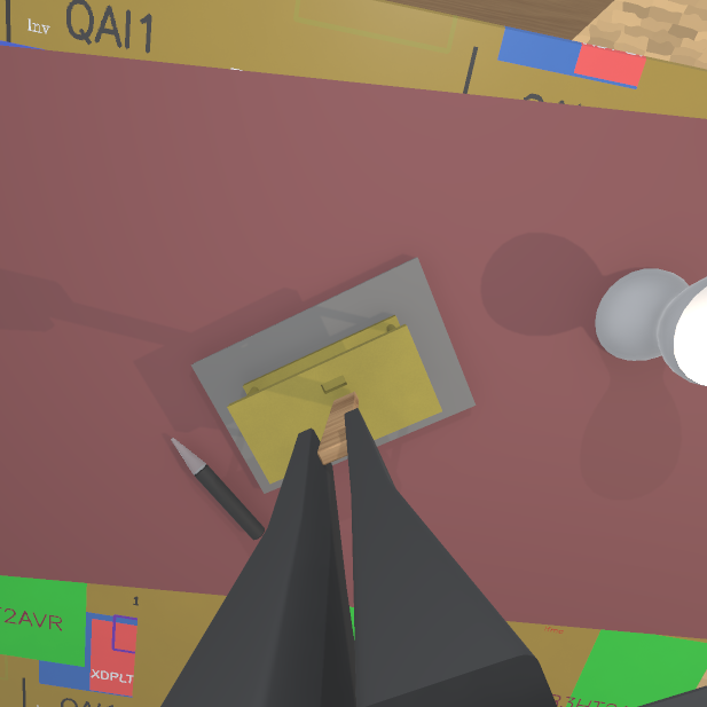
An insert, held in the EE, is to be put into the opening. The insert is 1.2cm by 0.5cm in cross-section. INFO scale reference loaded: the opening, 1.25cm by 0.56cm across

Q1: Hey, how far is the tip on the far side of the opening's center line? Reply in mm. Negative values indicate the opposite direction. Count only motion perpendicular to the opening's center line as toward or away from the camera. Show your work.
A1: Tip at [346, 400], opening at [333, 384]
Gap along the axis ≈ 1.9 mm
Pushed straight in, it lands at [346, 399]
Its miss has a component of 14.8 px farther from the camera
Scale that way ≈ 1.89 px/mm
Offset = 14.8 / 1.89 = 7.8 mm
So: 7.8
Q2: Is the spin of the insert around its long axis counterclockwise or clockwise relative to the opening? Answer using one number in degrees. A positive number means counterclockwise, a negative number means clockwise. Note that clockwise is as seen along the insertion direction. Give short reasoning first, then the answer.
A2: Across its tip, its midline runs from [336, 404] to [356, 395]
Matched to the opening, that would run from [336, 404] to [356, 395]
So it's rolled about 0°
So: 0
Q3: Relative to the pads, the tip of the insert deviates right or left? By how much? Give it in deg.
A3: Right, 1°
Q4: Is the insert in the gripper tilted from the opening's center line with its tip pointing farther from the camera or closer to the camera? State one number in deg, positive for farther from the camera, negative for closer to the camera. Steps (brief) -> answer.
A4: If it were straight, the insert would be seen about 18° from end-on
It's seen about 12° from end-on
Its rear end leans 18 - 12 = 6° closer to the camera, so its tip points farther from the camera
So: 6
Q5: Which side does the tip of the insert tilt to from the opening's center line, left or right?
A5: Right
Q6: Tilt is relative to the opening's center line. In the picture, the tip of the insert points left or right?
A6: right
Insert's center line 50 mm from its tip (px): [341, 426]
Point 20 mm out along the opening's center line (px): [333, 396]
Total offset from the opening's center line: 9.8 mm
